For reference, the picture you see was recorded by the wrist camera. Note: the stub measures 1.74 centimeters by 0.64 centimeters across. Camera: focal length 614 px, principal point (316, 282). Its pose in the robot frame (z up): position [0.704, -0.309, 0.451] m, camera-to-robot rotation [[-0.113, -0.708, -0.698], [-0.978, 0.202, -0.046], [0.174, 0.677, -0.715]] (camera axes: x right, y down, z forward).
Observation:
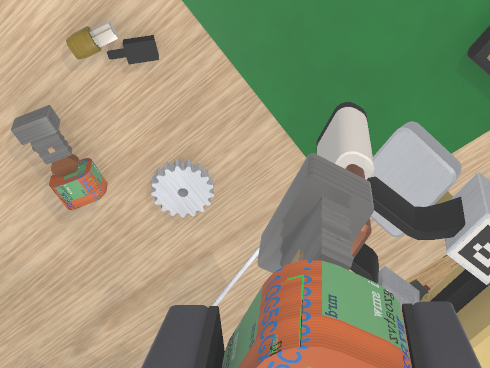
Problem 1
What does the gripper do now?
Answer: Move the gripped attachment 9 mm right and 15 mm to the far side. Then guide it straight on.
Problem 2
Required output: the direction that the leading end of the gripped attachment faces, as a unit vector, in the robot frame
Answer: [-0.14, -0.16, -0.98]
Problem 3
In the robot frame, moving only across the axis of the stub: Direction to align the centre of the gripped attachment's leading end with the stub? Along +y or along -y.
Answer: -y
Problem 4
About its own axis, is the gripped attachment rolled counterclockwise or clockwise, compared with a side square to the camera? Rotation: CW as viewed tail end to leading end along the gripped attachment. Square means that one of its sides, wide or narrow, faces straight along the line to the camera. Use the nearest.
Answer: Clockwise
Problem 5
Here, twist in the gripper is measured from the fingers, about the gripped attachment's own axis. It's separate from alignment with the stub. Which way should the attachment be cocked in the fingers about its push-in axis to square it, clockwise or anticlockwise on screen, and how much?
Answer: anticlockwise, 30°
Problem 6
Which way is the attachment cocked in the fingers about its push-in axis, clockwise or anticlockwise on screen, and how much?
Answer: clockwise, 30°
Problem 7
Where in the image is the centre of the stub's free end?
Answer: (349, 250)
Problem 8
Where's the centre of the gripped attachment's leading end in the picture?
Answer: (314, 210)
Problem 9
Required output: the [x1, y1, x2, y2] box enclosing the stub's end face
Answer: [331, 228, 366, 270]
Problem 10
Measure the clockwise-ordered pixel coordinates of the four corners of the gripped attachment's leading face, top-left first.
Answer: (310, 150), (372, 182), (317, 264), (259, 237)
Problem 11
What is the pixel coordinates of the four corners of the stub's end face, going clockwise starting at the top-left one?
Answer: (356, 228), (366, 233), (341, 270), (331, 266)
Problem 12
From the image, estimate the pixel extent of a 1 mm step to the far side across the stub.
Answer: 3.0
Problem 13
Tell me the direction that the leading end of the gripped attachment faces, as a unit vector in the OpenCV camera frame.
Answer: [0.01, -0.59, 0.81]
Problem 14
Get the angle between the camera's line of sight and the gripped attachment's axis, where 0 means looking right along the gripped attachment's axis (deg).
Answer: 30
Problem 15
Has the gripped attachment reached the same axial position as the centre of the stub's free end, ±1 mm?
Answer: No
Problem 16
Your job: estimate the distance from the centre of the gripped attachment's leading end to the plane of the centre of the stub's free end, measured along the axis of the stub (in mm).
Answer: 3
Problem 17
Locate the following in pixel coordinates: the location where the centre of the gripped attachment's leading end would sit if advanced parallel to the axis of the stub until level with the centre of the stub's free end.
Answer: (314, 205)
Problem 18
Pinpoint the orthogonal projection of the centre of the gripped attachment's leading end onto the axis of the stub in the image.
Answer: (349, 255)
